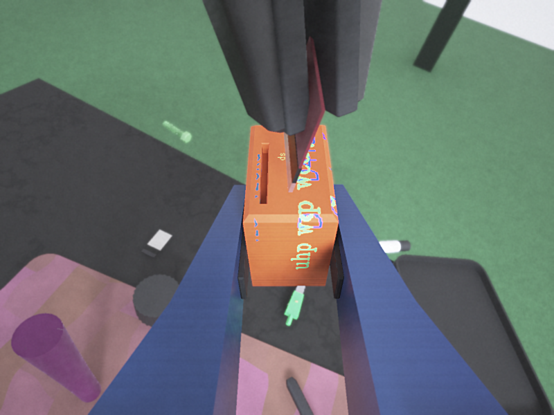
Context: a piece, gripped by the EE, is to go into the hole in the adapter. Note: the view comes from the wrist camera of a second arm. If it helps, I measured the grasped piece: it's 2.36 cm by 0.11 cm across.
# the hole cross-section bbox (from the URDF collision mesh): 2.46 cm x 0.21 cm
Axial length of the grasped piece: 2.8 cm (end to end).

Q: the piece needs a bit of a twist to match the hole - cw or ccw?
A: cw
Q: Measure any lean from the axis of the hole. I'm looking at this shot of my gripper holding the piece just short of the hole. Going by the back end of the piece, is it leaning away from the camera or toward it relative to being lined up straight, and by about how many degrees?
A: Toward the camera, 9°
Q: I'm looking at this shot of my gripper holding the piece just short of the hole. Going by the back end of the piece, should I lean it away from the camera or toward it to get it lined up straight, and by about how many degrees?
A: Away from the camera, 9°
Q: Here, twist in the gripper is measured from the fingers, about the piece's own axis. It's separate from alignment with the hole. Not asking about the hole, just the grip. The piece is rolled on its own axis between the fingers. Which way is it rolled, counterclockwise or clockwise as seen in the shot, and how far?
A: Clockwise, 27°
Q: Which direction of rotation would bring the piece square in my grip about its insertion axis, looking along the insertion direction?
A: Counterclockwise
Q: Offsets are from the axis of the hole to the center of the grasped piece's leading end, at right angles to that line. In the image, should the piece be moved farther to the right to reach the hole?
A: No
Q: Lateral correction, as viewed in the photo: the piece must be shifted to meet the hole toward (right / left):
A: Left
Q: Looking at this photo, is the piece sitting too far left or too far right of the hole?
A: It's sitting too far right.
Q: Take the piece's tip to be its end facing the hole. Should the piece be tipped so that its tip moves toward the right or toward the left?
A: Its tip should move toward the right.
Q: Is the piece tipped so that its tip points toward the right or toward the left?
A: Its tip points toward the left.
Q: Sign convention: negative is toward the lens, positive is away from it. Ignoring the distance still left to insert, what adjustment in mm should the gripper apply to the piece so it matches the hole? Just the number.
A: 3
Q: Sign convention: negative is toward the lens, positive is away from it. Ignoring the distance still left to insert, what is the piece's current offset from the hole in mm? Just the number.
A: -3
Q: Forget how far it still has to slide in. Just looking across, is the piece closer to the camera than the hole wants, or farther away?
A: closer
